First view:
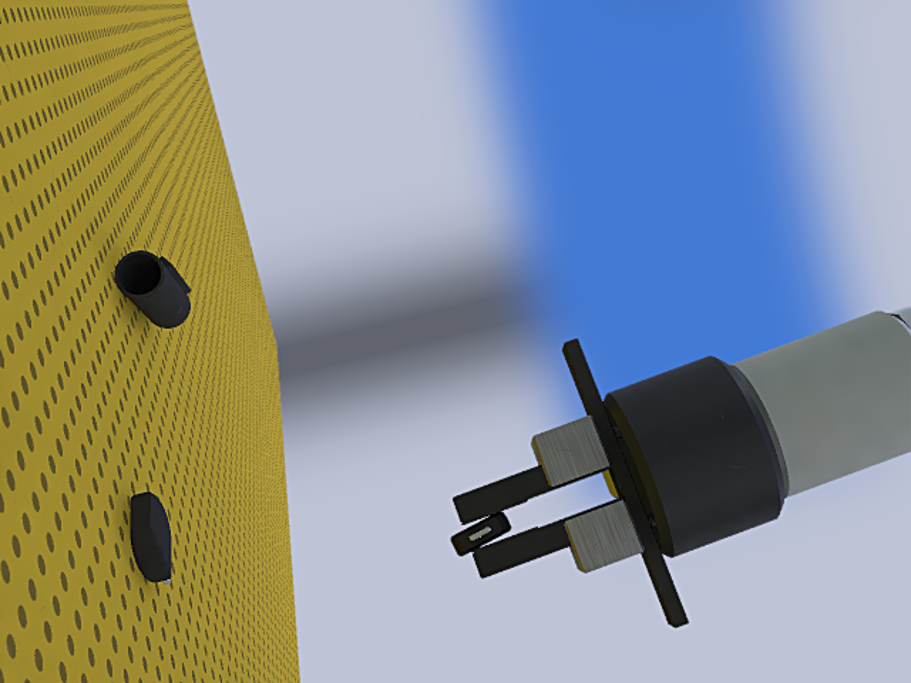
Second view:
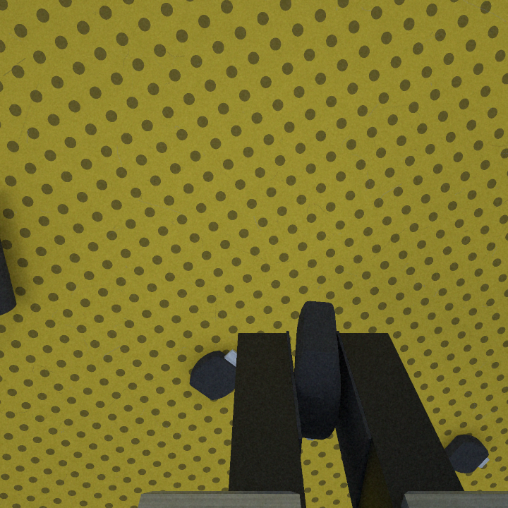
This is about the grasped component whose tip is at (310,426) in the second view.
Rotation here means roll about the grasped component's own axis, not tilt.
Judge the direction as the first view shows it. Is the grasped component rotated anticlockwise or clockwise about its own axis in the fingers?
Anticlockwise
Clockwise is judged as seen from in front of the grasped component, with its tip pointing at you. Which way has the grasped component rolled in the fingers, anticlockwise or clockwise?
Anticlockwise
